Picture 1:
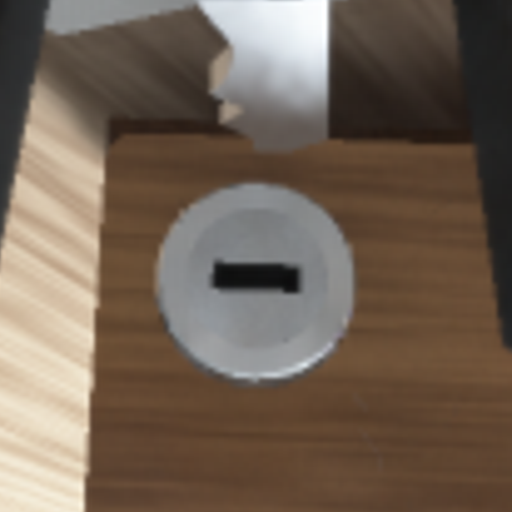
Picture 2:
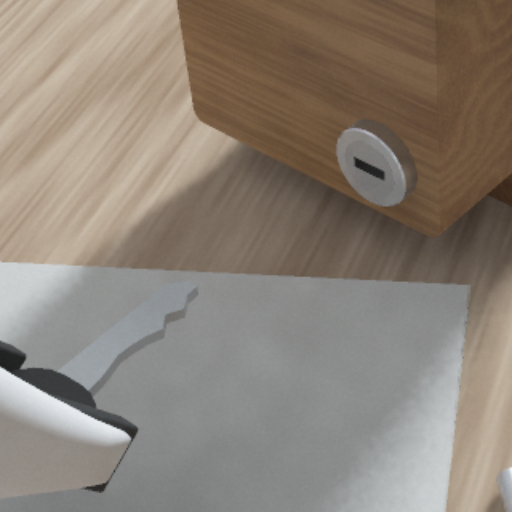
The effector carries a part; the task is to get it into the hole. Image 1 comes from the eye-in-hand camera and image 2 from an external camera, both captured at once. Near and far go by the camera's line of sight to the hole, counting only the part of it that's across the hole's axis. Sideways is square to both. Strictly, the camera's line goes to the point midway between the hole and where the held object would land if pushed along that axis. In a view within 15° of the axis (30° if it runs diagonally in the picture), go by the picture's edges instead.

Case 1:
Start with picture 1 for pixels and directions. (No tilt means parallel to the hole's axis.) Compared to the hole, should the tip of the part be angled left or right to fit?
Left.

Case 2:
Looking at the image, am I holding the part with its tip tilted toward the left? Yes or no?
No

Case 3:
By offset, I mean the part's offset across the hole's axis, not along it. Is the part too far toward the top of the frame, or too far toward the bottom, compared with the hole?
Too far toward the bottom

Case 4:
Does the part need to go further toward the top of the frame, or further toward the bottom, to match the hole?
Further toward the top

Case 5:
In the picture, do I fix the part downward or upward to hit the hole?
Fix it upward in the picture.
